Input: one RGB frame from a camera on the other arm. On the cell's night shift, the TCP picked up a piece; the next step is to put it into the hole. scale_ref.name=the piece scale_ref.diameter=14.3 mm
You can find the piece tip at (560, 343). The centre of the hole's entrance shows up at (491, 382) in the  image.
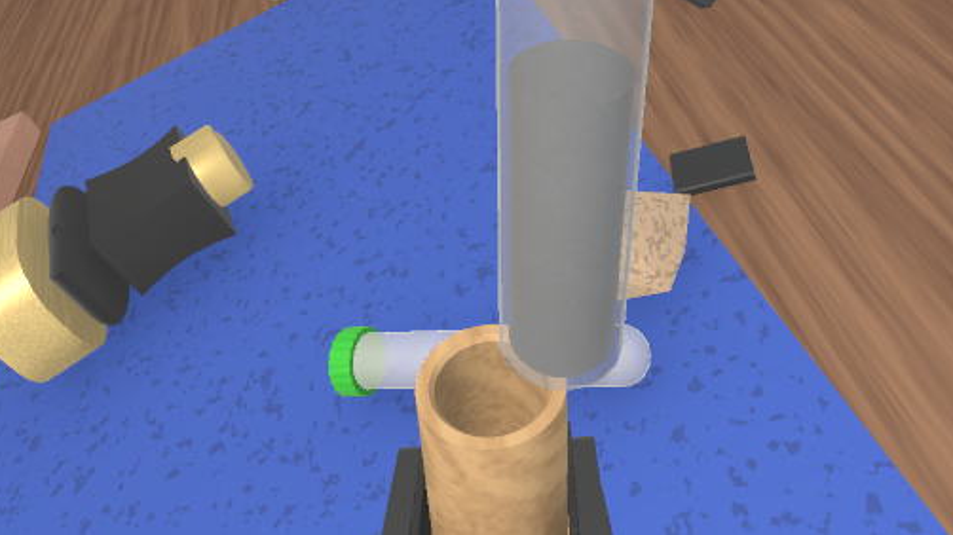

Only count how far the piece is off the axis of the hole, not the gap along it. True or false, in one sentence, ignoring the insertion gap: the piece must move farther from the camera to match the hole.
True, it must move farther from the camera.
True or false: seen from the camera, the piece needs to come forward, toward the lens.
False
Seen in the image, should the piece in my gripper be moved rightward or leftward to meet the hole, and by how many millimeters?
Leftward, 9 mm
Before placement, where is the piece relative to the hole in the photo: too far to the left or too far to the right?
It's too far to the right.
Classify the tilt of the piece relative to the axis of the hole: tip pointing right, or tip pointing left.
Left
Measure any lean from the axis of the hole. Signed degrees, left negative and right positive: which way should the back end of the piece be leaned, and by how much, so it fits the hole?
-2°
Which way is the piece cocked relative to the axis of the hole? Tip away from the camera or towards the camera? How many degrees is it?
Away, 1°
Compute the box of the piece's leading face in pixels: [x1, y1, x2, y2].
[505, 301, 615, 390]
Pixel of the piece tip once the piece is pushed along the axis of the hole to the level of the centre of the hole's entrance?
(561, 425)
